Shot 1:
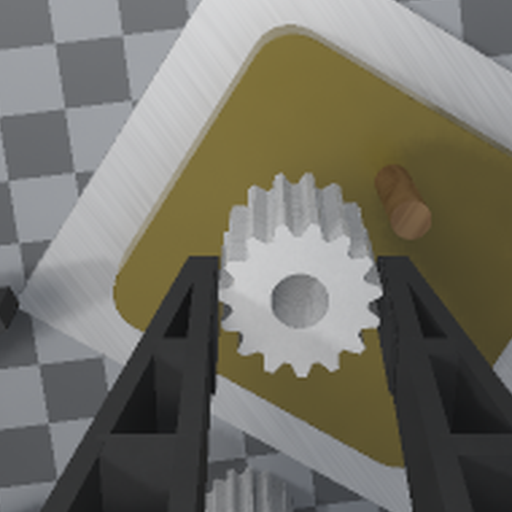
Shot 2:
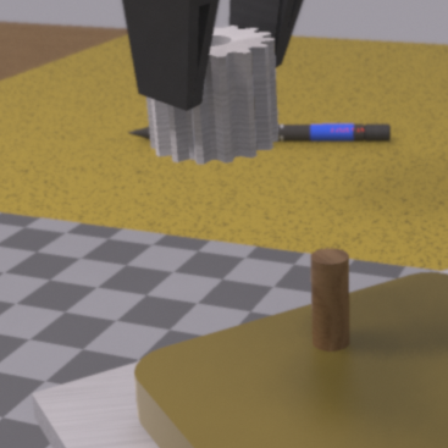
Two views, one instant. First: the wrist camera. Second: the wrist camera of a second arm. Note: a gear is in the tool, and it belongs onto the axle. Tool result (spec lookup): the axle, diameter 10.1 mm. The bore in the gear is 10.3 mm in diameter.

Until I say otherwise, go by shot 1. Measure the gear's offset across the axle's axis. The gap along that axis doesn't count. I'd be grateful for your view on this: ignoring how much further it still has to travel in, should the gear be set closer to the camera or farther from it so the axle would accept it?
farther

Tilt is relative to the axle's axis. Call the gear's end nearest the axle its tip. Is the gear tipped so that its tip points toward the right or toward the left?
Its tip points toward the right.

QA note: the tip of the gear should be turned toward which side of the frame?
Left

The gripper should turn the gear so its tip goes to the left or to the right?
So the tip goes to the left.

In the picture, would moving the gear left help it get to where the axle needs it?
No

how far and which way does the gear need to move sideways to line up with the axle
26 mm right

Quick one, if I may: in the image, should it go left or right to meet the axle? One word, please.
right
